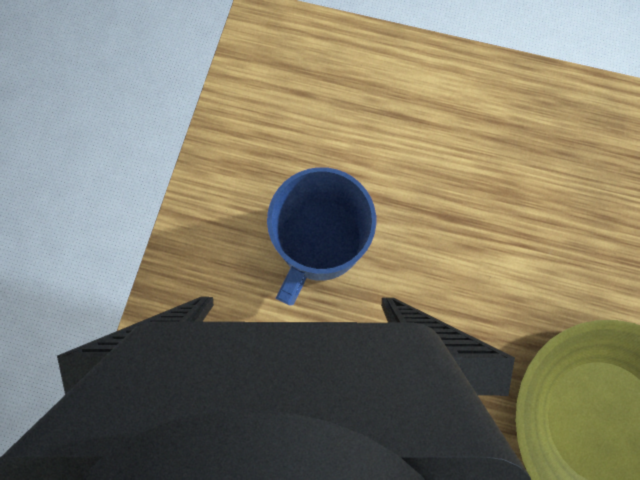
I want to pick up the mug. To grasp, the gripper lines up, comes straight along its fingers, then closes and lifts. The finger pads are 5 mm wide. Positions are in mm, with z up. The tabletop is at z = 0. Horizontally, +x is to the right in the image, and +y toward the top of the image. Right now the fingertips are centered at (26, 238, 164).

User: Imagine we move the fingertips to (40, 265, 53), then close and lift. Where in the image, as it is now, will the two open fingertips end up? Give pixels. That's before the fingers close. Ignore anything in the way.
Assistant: (272, 268) and (372, 268)

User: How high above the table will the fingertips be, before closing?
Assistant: 53 mm

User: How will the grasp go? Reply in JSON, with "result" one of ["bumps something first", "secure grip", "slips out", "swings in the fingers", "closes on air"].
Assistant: {"result": "secure grip"}
